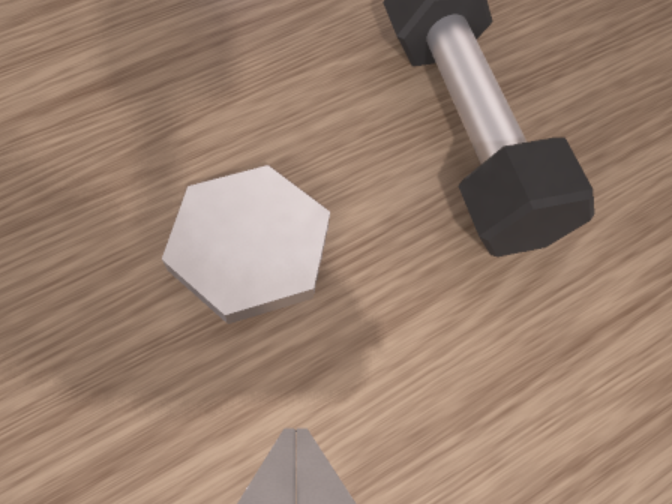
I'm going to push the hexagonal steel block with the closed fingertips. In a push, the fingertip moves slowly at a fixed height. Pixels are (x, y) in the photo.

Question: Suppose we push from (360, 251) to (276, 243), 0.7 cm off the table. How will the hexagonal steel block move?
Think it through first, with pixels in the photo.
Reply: In the photo, it goes mostly left.
The center of mass is at (248, 241).
The push's line passes through the center of mass.
Pushing left, through the center of mass, slides it with almost no turn.
Answer: It slides along with almost no turn.
